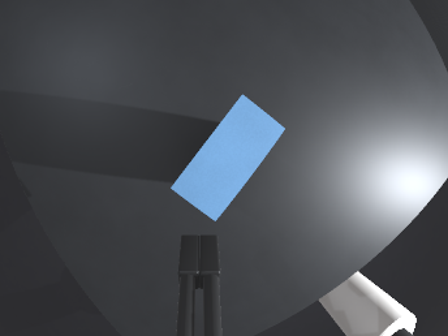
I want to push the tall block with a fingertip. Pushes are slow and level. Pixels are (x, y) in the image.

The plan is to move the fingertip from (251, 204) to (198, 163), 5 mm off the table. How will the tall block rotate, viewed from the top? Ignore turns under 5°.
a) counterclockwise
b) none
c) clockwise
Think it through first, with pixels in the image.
In the image, it goes mostly left.
The center of mass is at (219, 155). Projected to the push's height, it's at (214, 154).
The push's line passes below the center of mass.
Pushing left, below the center of mass, turns it clockwise.
Answer: c
